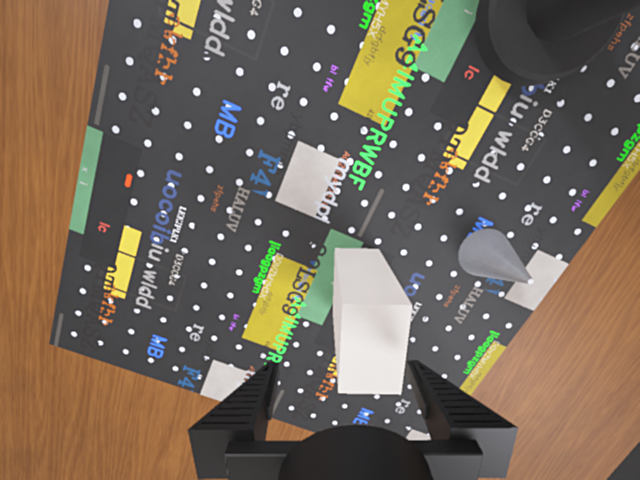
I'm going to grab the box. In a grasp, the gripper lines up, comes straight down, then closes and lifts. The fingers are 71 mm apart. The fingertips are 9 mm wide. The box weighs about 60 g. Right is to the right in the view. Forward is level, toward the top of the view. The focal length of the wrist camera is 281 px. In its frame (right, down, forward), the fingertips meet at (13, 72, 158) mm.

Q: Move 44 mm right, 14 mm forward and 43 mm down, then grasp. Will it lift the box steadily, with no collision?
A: No

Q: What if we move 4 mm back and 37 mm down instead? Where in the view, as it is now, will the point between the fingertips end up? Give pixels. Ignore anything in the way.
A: (338, 333)

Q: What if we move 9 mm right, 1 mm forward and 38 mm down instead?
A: (352, 326)
